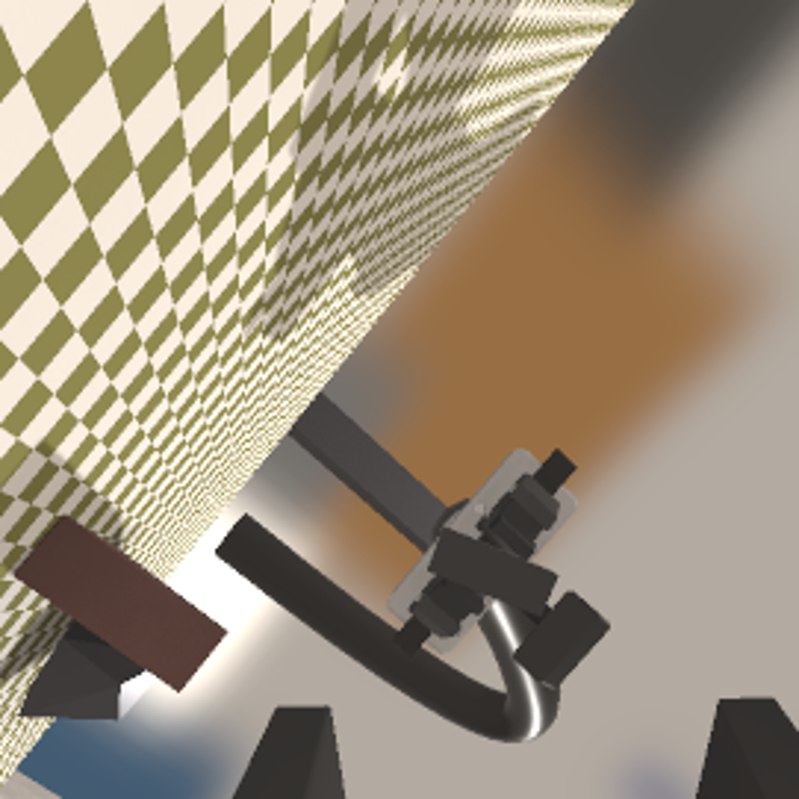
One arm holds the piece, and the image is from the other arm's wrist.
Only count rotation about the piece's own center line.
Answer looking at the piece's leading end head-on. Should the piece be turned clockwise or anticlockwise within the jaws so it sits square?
clockwise
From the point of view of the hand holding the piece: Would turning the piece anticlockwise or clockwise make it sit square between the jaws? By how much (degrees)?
anticlockwise, 19 degrees
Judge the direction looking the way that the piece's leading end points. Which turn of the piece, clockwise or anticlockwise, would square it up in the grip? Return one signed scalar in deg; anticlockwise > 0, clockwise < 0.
19
